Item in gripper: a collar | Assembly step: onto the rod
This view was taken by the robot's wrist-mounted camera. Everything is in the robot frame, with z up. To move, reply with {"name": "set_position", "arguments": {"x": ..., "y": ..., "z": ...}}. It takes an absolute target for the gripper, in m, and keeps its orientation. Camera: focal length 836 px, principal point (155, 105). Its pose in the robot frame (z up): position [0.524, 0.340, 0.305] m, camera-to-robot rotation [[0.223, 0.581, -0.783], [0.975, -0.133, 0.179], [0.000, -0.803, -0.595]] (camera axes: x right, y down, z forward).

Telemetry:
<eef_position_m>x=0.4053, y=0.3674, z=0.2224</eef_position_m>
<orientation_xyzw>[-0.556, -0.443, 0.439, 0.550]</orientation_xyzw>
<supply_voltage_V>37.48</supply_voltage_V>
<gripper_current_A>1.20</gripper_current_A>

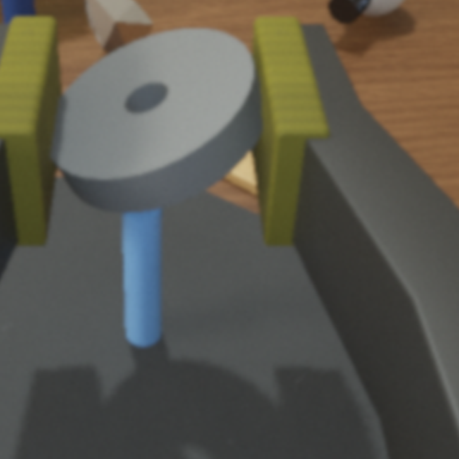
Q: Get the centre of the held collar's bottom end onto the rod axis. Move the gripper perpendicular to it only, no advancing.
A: {"name": "set_position", "arguments": {"x": 0.4058, "y": 0.3634, "z": 0.2224}}
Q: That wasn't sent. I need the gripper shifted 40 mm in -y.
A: {"name": "set_position", "arguments": {"x": 0.4053, "y": 0.3274, "z": 0.2224}}
